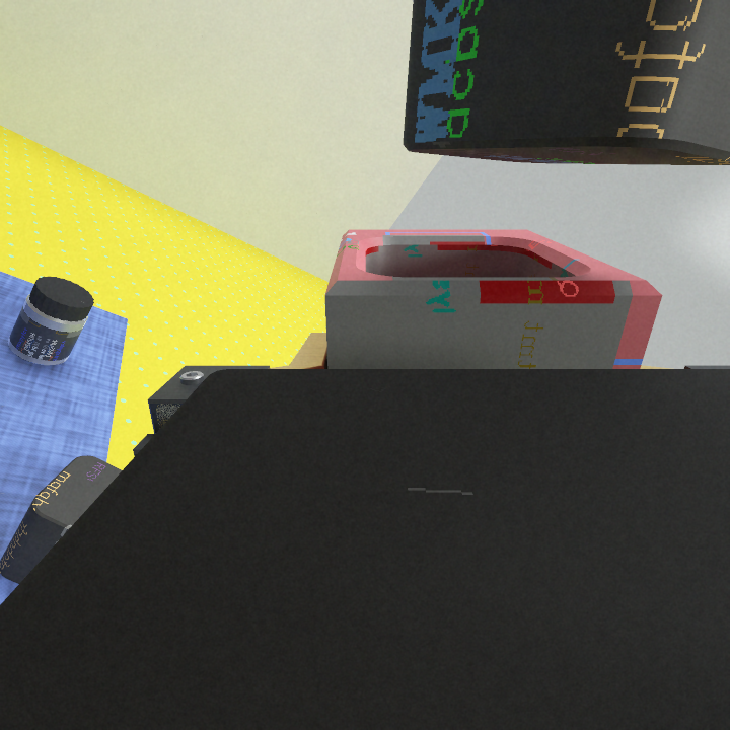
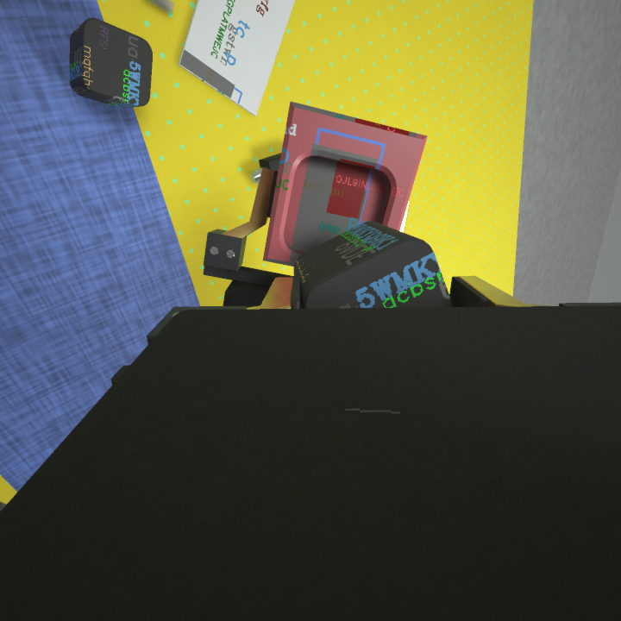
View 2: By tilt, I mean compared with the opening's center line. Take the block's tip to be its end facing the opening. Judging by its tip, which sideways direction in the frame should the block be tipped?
Right

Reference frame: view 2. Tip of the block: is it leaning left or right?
Left.

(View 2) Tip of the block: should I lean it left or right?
Right.

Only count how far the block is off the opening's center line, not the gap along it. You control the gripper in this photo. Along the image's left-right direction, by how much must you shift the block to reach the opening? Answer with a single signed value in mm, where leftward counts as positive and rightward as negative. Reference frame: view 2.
+5.0 mm

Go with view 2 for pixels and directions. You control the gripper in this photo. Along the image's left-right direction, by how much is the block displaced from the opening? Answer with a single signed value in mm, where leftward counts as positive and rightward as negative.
-5.0 mm

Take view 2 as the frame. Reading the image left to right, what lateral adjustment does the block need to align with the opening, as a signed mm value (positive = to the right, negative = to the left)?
-5.0 mm

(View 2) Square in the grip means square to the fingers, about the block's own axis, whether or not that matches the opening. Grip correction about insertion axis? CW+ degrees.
+26°

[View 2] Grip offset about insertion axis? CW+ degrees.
-26°

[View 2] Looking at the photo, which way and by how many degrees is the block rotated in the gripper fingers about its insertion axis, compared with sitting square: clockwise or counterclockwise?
counterclockwise, 26°

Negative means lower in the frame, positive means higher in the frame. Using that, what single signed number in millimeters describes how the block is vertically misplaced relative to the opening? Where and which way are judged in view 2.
-26.1 mm

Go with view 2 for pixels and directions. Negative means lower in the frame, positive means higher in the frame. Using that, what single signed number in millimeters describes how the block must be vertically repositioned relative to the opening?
+26.1 mm

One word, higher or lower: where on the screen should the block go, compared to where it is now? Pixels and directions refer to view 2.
higher
